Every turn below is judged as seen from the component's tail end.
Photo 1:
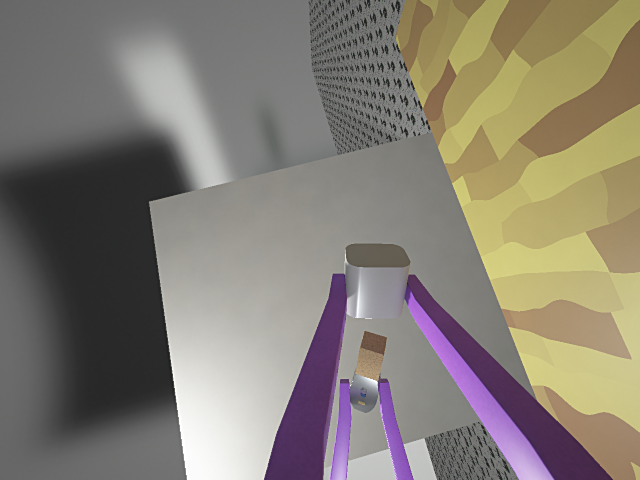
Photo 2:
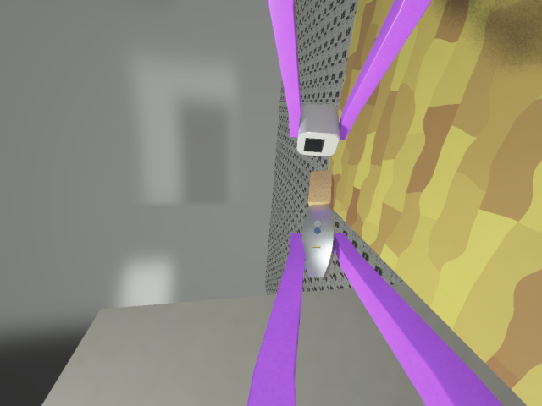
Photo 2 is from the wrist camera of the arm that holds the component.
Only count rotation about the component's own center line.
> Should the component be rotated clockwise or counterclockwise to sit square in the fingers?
clockwise
